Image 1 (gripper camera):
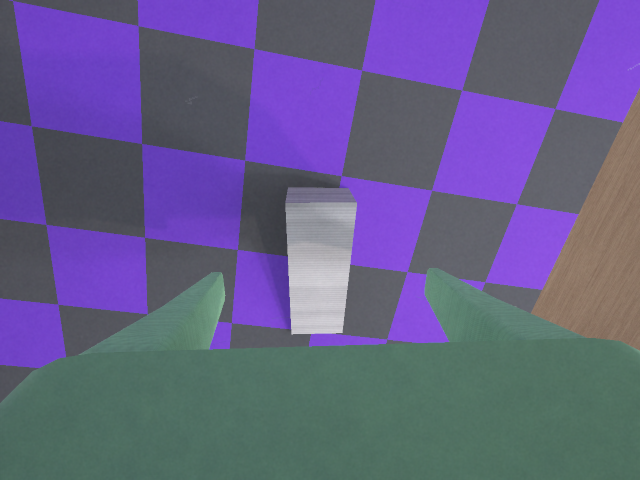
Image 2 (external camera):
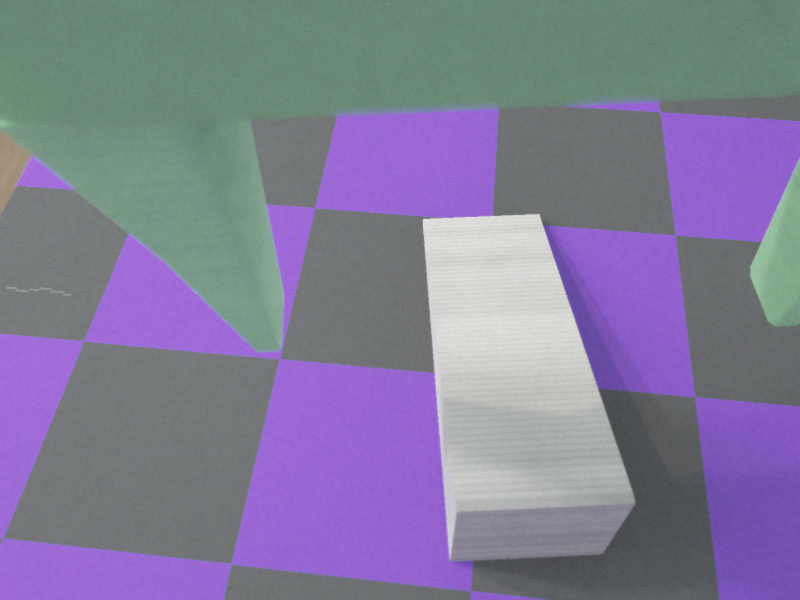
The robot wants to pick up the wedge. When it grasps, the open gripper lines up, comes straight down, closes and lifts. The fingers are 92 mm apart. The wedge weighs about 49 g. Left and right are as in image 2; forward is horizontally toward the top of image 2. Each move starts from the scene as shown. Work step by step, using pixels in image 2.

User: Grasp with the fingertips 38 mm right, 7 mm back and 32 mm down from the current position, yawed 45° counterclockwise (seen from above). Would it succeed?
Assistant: Open fingertips: (558, 574) and (776, 290)
Their height above the table: 15 mm
Way in: clear.
The fingers overlap it by 16 mm from their tips.
They meet a corner or a slope.
That's too steep for friction to hold.
Answer: No

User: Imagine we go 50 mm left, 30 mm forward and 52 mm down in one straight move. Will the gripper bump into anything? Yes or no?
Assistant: Path of the gripper's tip: (522, 309) to (306, 328)
Height above the table: 47 mm to -5 mm
After 46 mm, a finger hits the wedge at (574, 322).
Answer: Yes
